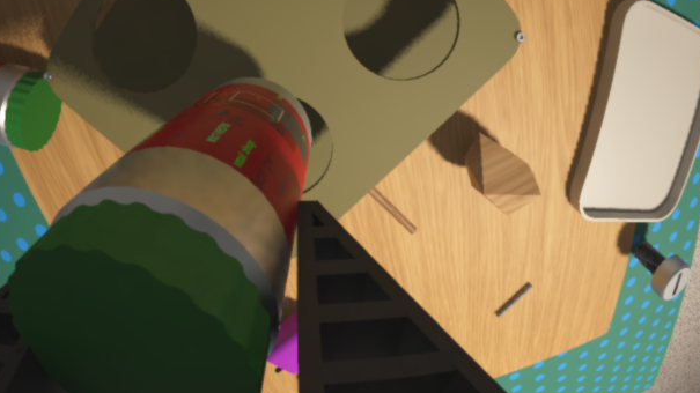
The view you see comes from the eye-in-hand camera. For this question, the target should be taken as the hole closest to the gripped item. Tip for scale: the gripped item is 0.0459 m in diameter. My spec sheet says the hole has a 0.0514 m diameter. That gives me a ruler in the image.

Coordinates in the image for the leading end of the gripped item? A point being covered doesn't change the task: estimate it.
(251, 135)
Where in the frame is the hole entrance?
(275, 149)
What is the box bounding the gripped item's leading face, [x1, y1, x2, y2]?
[199, 81, 306, 185]
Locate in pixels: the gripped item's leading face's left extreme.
(200, 121)
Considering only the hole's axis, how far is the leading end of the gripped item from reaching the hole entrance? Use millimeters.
24 mm
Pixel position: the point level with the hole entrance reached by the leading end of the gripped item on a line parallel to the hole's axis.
(258, 118)
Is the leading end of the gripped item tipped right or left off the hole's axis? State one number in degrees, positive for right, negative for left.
+5
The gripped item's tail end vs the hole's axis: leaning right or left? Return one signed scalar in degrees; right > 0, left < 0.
-5
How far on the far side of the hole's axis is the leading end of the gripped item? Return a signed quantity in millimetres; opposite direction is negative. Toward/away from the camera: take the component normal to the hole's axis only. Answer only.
-12
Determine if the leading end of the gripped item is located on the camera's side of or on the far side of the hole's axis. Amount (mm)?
Camera's side, 12 mm
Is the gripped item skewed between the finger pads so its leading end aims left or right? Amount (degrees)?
Right, 5°
